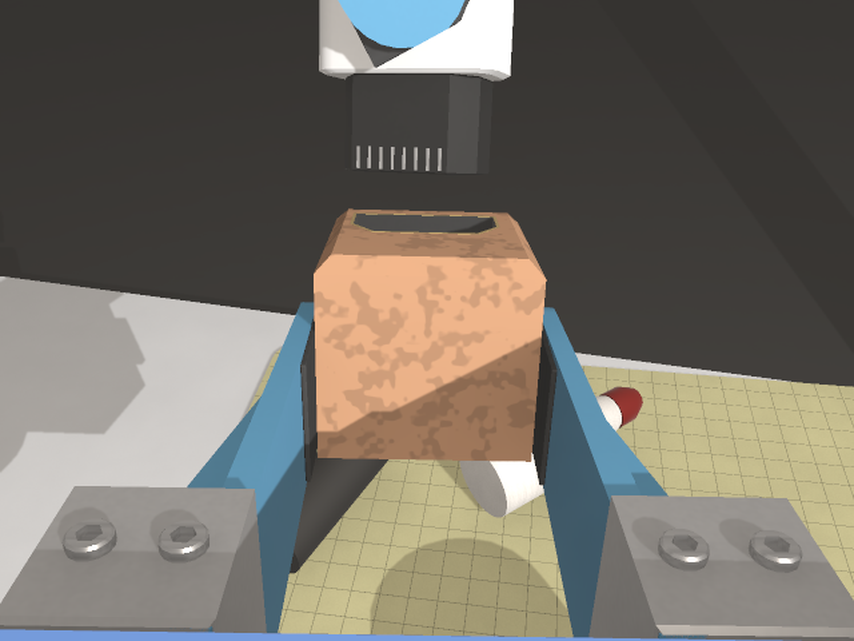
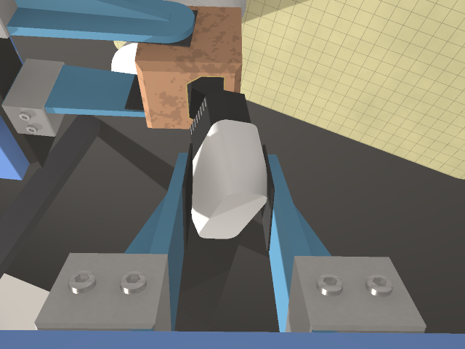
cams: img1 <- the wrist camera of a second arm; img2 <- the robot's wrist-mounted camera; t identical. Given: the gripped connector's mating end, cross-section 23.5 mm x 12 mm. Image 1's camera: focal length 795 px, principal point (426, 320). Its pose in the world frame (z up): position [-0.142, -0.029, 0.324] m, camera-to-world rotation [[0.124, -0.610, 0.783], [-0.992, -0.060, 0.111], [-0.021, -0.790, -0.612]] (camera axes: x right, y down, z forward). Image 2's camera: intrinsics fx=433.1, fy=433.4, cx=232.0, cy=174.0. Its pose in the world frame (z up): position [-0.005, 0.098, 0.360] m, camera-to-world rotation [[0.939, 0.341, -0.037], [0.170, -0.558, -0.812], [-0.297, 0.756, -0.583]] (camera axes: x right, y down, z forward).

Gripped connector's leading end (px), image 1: (411, 172)
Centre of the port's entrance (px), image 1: (425, 223)
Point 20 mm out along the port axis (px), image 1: (428, 100)
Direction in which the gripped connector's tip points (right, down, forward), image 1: [-0.03, 0.98, 0.20]
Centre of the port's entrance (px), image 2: (205, 102)
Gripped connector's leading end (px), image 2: (214, 114)
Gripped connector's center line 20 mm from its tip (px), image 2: (222, 163)
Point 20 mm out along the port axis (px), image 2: (203, 147)
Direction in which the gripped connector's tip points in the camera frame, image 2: [-0.15, -0.83, 0.54]
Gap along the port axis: 8 mm
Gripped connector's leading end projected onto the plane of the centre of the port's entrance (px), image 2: (214, 97)
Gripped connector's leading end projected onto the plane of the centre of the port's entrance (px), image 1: (410, 219)
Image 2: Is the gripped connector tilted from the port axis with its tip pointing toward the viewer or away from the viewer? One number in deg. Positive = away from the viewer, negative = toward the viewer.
-0.2
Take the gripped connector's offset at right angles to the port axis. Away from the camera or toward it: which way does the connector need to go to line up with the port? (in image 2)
away
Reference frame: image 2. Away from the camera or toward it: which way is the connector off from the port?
toward
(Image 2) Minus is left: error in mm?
3 mm
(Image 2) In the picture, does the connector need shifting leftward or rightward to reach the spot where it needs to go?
It needs shifting leftward.
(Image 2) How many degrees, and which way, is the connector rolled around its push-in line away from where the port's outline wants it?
20.8° clockwise.
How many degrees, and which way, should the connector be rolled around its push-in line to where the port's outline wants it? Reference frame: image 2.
20.8° counterclockwise.
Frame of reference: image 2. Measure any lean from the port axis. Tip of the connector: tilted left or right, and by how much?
Left by 8.6°
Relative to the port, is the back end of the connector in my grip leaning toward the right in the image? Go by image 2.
Yes
